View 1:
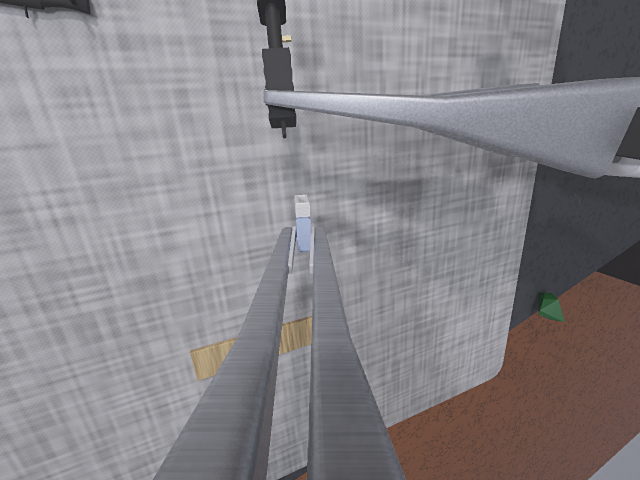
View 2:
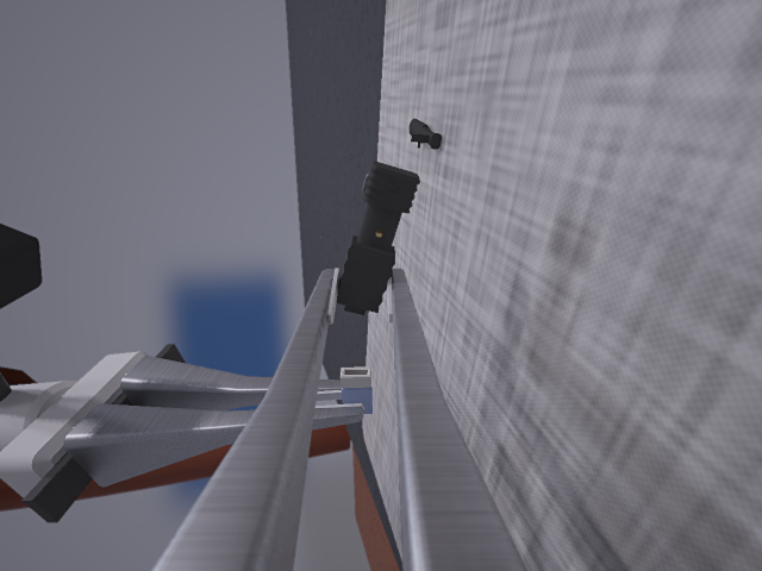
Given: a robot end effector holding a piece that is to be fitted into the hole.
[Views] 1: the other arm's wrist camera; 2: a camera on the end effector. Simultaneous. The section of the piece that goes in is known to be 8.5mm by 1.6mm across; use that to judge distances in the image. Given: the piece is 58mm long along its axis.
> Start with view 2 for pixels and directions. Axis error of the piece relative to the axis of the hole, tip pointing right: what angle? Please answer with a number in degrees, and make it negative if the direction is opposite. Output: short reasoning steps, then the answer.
Tip at [354, 312]
50 mm back along its center line: [389, 192]
If it were straight, that would be at [346, 188]
The difference has a component of 42.6 px right
At about 2.94 px/mm, that's 42.6 / 2.94 = 14.5 mm
Its rear end leans asin(14.5 / 50) = 17° that way, so its tip points left
Answer: -17
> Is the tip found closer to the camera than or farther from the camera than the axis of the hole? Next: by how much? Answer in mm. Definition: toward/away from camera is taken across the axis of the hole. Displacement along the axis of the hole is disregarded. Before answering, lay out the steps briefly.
View 2: tip at [354, 312], hole at [356, 371]
View 1: tip at [284, 136], hole at [301, 198]
Let g be the gap along the axis, d the offset away from view 2's camera, and s the offset to the right in view 2
s ≈ 0.6 mm
In view 2 it looks 23.4 mm out along the axis: 0.74 g + 0.68 d = 23.4
In view 1 it looks -5.7 mm across the axis (right is positive): -0.99 d - 0.13 s = -5.7
Solving: g = 26.4 mm, d = 5.7 mm
Answer: 5.7 mm farther
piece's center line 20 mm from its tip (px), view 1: [279, 84]
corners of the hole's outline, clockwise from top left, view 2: [345, 369], [367, 369], [367, 373], [344, 373]
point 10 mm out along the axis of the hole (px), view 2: [355, 353]
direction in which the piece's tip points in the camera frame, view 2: [-0.28, 0.86, 0.44]
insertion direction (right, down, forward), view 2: [0.01, 0.87, 0.49]
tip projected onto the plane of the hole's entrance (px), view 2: [357, 362]
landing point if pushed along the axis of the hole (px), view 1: [288, 199]
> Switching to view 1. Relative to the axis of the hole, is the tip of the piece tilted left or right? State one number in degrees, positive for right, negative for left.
+2
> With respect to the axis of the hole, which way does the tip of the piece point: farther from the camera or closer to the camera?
closer
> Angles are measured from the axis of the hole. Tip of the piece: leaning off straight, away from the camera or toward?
Toward
